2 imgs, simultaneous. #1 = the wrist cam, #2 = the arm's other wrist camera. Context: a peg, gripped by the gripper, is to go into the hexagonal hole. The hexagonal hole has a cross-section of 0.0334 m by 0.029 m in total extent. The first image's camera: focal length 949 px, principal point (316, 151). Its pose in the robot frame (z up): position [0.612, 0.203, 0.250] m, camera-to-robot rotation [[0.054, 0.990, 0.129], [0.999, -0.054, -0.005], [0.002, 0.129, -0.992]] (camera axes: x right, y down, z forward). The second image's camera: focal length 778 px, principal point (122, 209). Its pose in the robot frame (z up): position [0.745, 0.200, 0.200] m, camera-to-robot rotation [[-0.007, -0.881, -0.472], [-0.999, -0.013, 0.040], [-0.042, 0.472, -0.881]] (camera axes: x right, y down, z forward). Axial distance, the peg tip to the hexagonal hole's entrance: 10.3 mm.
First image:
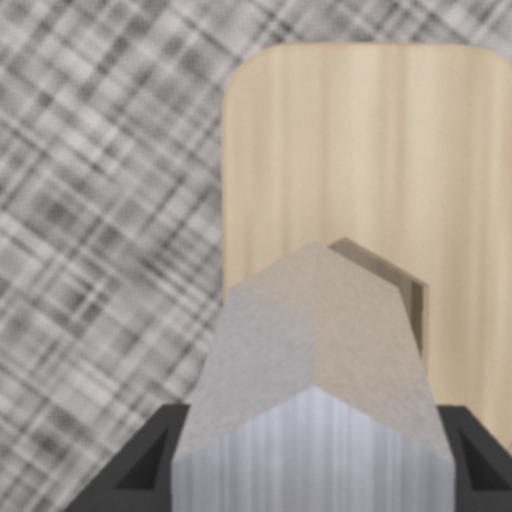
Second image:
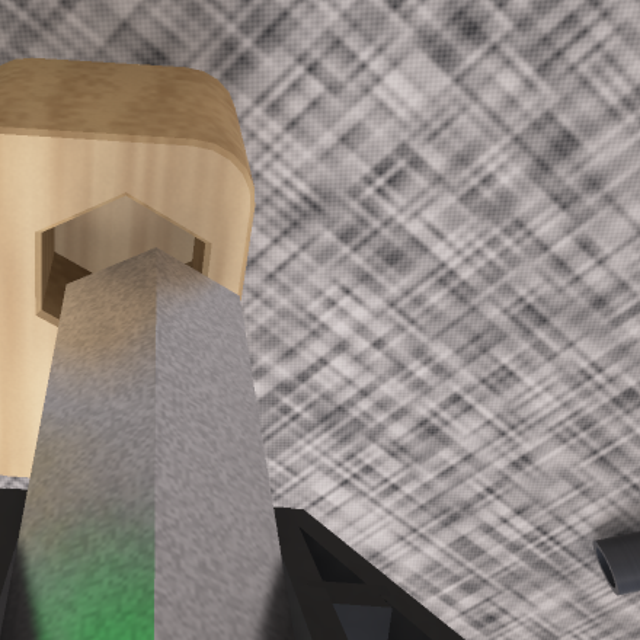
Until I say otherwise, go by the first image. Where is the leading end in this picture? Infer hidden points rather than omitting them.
(313, 334)
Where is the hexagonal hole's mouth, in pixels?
(343, 332)
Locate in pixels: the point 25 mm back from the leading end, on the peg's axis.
(313, 389)
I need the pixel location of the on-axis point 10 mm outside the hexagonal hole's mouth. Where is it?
(345, 350)
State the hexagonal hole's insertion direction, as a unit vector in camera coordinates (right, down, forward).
[0.00, -0.13, 0.99]
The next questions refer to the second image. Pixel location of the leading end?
(149, 330)
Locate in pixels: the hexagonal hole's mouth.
(120, 280)
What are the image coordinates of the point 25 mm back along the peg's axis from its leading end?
(147, 437)
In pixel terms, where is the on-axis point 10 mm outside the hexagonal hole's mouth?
(118, 313)
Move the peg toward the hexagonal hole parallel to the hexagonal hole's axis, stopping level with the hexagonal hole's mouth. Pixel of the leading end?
(150, 296)
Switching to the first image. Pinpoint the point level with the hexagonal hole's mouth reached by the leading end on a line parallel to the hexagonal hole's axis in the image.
(313, 316)
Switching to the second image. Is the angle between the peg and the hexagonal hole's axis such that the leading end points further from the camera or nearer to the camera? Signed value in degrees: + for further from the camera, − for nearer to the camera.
0
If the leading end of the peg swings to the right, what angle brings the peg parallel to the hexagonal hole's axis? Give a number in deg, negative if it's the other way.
0
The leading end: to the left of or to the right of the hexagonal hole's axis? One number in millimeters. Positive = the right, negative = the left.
5.4
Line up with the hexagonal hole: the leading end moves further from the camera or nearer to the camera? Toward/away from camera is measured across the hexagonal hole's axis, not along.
nearer
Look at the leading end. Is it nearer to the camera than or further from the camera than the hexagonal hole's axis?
further
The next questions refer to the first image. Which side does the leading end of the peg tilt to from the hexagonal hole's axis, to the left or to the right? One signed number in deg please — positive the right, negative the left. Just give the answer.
0
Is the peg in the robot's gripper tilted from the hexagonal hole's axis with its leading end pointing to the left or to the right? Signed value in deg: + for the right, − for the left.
0
